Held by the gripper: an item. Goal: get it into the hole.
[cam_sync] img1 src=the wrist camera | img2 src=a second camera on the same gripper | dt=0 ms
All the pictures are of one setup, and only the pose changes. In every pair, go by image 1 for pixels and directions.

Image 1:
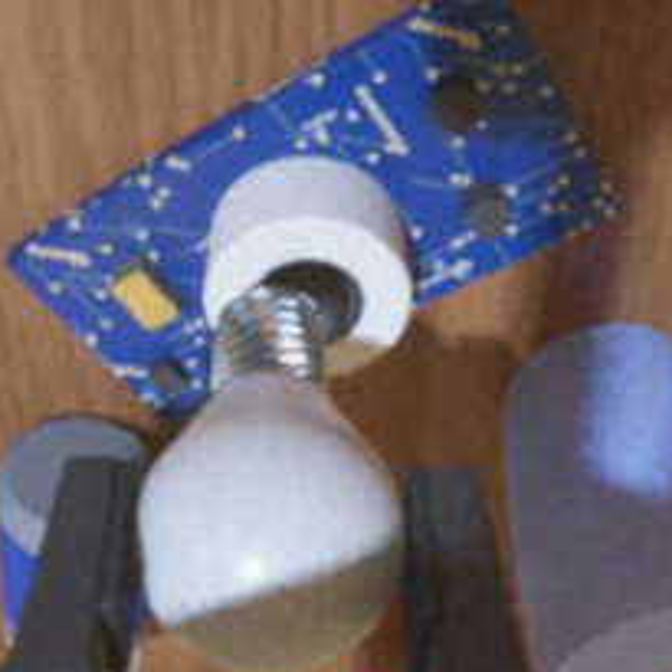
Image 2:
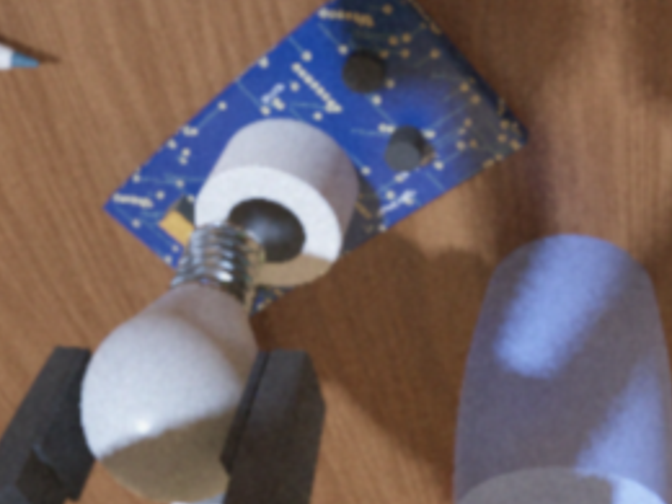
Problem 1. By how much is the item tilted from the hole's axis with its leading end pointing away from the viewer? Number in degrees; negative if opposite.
-7.0
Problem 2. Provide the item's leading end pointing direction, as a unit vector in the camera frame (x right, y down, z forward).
[0.00, -0.82, 0.58]

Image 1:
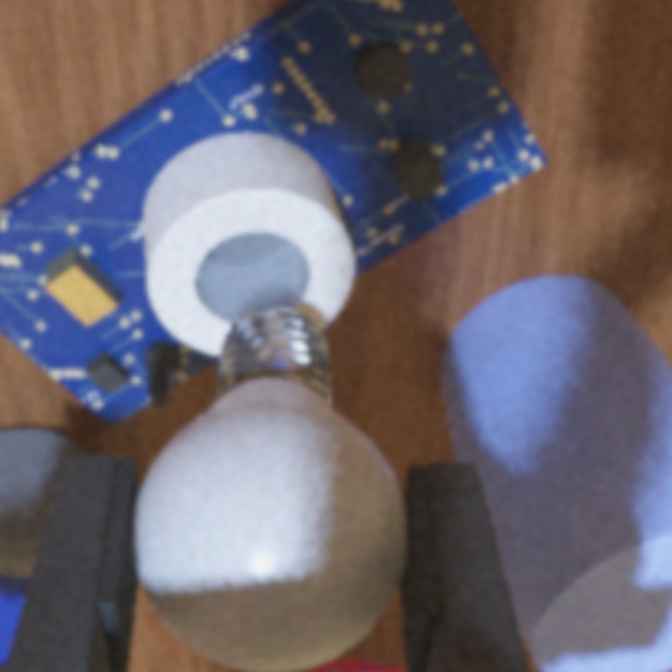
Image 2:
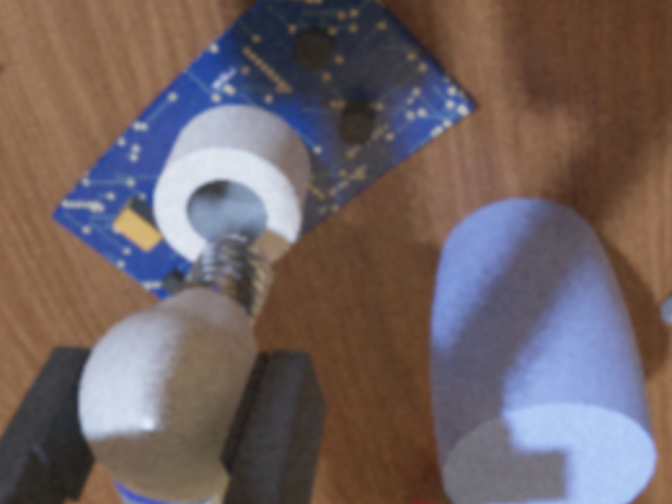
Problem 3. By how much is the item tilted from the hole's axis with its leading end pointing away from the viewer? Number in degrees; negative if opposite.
2.1
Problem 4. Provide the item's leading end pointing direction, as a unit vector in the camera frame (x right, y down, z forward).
[0.01, -0.72, 0.69]
